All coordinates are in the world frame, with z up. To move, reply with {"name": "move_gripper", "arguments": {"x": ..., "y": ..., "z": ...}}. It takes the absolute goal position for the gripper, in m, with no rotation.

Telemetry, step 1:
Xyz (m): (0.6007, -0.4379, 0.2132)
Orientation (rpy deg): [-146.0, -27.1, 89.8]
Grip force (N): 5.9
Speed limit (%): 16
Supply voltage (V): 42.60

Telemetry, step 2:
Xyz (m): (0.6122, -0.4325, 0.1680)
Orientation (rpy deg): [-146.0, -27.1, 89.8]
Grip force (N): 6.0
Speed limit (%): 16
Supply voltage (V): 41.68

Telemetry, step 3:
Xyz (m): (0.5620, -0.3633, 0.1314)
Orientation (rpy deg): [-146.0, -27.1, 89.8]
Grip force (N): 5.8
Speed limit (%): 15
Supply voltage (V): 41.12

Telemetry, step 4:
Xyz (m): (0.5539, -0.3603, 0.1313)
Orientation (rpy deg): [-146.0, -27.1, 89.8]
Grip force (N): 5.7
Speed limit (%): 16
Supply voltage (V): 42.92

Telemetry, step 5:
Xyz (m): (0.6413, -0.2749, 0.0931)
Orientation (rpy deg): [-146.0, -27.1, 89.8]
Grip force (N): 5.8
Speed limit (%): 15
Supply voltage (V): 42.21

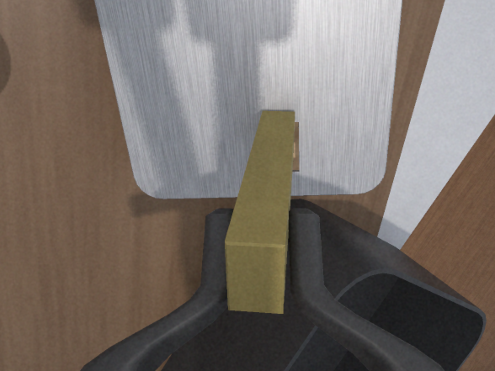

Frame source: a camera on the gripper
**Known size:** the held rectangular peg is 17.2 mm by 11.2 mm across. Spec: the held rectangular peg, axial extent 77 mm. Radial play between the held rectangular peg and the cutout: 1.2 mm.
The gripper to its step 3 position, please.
{"name": "move_gripper", "arguments": {"x": 0.5620, "y": -0.3633, "z": 0.1314}}
